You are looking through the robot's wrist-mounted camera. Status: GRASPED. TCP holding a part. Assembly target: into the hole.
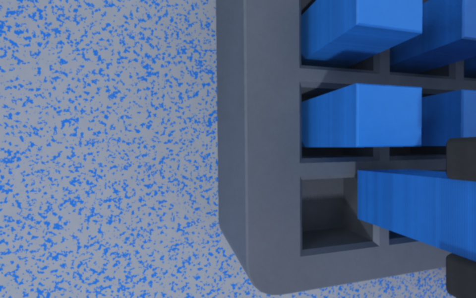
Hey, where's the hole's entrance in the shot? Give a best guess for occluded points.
[341, 212]
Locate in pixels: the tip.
[382, 193]
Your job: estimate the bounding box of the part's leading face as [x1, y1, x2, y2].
[356, 169, 407, 218]
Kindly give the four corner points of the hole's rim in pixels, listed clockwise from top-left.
[304, 180], [376, 176], [376, 242], [304, 251]
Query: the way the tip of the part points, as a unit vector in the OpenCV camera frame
[-0.25, 0.00, 0.97]
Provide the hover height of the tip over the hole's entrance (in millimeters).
2.4 mm
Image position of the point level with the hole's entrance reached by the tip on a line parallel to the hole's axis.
[376, 191]
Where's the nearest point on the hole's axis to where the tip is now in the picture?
[347, 215]
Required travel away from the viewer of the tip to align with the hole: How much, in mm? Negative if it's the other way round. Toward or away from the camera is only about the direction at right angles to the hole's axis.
-9.1
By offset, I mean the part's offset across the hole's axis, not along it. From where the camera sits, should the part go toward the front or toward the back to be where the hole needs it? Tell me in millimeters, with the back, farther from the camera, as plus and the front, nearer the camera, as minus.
-9.1 mm
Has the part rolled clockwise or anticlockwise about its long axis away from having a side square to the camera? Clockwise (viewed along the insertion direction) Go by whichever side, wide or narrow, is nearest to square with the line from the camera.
Anticlockwise
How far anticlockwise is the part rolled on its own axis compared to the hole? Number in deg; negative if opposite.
-1
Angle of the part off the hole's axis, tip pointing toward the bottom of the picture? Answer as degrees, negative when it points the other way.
+1
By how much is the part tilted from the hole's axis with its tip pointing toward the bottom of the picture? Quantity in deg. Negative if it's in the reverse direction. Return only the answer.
+1
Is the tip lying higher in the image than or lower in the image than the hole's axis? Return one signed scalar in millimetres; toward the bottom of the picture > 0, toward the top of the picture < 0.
-8.3
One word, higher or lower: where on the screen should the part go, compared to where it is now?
lower
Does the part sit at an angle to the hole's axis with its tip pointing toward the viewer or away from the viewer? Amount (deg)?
Away, 1°
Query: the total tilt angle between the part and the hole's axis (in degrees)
1°
